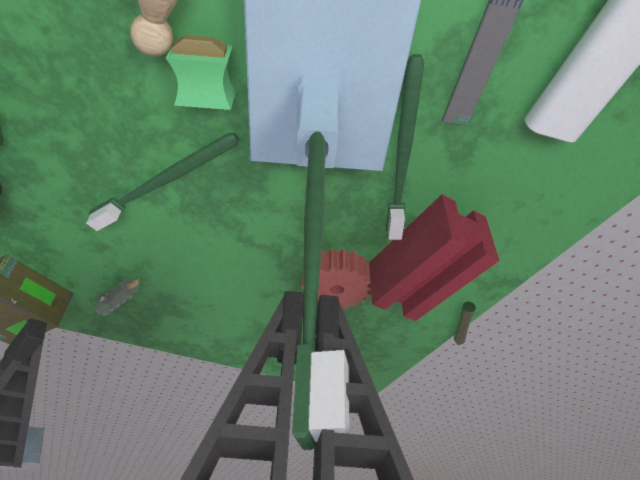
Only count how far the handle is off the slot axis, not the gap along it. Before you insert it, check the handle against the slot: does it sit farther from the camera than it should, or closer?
Closer
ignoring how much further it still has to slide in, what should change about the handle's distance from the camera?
make it farther
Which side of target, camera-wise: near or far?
Near.
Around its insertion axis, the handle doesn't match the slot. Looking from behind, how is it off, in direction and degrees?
Counter-clockwise by 15°
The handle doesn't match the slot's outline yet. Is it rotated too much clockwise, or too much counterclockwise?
It's rotated too much counterclockwise.
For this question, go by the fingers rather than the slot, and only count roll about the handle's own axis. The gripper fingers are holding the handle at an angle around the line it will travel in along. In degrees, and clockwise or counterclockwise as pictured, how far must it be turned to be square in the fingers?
18 degrees, clockwise
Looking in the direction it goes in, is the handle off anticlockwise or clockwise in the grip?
anticlockwise
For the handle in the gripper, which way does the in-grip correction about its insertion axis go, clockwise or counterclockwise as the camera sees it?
clockwise
